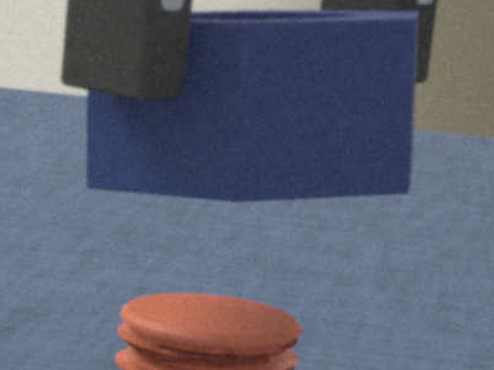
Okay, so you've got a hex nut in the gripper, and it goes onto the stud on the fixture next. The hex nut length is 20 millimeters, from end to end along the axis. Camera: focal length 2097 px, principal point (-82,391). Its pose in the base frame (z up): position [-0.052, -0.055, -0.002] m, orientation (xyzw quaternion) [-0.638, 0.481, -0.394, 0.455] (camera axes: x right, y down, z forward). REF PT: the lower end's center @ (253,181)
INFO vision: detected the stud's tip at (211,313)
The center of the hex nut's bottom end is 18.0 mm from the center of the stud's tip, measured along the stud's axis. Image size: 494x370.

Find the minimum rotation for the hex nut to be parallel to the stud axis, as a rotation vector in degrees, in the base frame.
[5, -3, 0]
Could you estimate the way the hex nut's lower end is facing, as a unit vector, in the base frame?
[-0.05, -0.09, -0.99]
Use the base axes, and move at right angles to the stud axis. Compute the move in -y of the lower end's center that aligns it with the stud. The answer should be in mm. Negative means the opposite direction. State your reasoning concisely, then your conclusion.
Move right ≈ -3.4 mm, along [0.07, -1.00, 0.00]
Move away from the camera ≈ 2.3 mm, along [1.00, 0.07, 0.00]
y: -3.4 × -1.0 + 2.3 × 0.07 = 3.6 mm
Final answer: -3.6
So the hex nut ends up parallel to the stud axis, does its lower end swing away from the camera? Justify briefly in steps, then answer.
If it were straight, the hex nut would be seen about 80° from end-on
It's seen about 84° from end-on
Its tail end leans 84 - 80 = 4° away from the camera, so its lower end points towards the camera
Final answer: Yes
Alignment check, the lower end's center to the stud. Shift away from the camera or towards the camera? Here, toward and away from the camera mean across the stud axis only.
Away
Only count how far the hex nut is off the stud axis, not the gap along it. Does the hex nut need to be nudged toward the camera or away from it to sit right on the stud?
Away from it
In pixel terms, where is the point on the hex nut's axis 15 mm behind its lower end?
(255,60)
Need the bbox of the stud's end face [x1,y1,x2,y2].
[127, 293, 296, 334]
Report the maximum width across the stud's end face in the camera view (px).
170
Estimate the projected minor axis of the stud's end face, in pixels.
39
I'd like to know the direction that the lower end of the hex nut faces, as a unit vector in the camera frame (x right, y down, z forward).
[0.01, 0.98, 0.21]
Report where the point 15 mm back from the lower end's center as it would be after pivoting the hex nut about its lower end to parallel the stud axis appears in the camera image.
(266,61)
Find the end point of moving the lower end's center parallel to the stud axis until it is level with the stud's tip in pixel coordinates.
(237,320)
